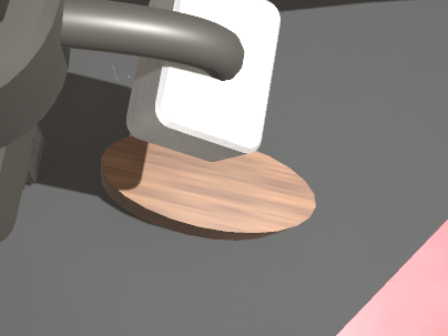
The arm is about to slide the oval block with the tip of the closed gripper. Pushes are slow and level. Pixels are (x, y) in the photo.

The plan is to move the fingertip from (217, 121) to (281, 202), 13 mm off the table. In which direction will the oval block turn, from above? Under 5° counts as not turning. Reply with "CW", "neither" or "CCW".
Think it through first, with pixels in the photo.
In the photo, it goes mostly down.
The center of mass is at (201, 188).
The push's line passes right of the center of mass.
Pushing down, right of the center of mass, turns it clockwise.
Answer: CW
